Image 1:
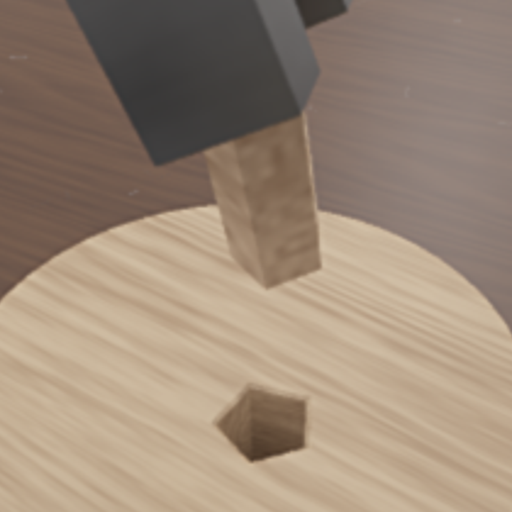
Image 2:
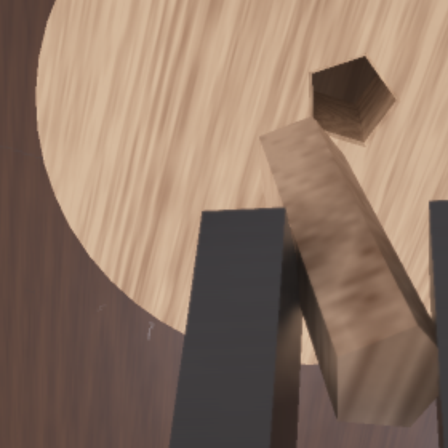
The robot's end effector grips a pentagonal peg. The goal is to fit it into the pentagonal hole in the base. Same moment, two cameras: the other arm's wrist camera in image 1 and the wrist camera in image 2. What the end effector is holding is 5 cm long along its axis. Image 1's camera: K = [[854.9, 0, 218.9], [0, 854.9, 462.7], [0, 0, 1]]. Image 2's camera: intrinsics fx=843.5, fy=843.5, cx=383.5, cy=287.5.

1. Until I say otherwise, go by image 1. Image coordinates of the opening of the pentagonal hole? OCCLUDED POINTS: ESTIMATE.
(266, 421)
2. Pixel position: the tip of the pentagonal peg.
(280, 251)
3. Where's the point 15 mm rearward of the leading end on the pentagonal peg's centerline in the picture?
(264, 166)
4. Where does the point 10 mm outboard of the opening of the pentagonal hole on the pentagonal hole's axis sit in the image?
(265, 378)
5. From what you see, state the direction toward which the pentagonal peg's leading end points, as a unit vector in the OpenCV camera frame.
[0.19, 0.48, 0.86]
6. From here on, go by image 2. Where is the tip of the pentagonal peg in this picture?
(298, 159)
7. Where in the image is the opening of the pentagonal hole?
(350, 101)
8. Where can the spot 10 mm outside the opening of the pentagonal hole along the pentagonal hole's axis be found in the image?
(354, 119)
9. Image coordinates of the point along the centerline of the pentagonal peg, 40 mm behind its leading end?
(367, 322)
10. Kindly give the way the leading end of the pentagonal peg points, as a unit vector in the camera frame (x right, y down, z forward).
[-0.26, -0.55, 0.79]
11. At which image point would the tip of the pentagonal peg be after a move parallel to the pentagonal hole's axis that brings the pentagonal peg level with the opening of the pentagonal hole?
(296, 106)
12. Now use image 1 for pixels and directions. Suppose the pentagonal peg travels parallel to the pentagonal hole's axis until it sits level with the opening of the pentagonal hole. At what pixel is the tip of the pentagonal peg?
(278, 378)
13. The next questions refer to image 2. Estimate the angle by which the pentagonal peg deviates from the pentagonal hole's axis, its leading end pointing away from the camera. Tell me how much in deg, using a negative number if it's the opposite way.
-6.4
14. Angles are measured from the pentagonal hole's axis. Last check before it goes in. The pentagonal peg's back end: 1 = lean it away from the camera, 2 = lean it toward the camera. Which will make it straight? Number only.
2
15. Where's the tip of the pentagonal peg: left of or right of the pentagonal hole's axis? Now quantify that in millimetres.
left, 9 mm
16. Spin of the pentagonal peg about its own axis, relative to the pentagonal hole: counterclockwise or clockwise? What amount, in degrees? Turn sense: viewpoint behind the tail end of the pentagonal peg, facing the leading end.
counterclockwise, 0.2°
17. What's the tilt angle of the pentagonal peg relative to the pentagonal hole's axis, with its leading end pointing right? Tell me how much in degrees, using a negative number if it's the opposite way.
-9.2
